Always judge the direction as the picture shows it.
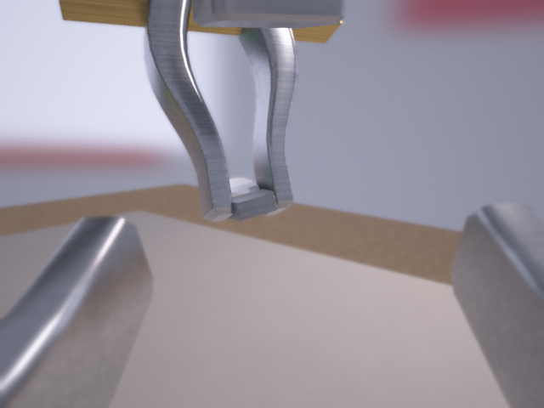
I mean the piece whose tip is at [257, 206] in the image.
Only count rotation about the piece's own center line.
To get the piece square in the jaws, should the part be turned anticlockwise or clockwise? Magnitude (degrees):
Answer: 10° clockwise
